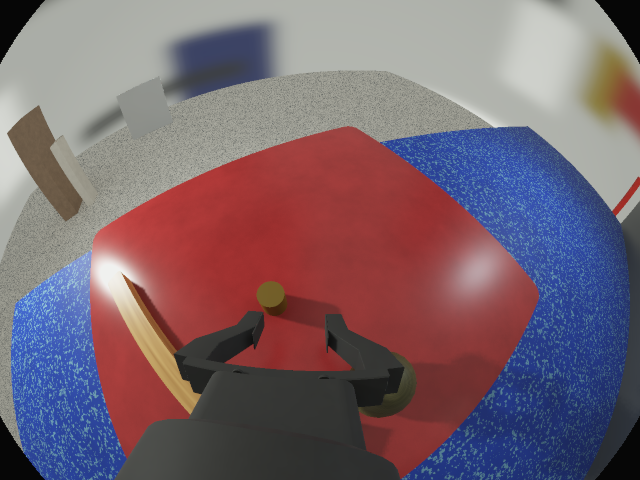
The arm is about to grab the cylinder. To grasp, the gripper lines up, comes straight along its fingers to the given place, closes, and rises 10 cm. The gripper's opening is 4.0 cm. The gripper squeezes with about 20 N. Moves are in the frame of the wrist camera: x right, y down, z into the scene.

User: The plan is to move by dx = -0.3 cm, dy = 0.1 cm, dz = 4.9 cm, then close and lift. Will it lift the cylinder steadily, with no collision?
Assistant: No

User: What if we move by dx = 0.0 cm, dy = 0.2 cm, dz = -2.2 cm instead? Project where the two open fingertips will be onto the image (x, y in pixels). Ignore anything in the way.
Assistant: (255, 334) and (325, 338)

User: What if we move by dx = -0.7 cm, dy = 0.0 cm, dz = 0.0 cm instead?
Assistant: (253, 318) and (313, 321)
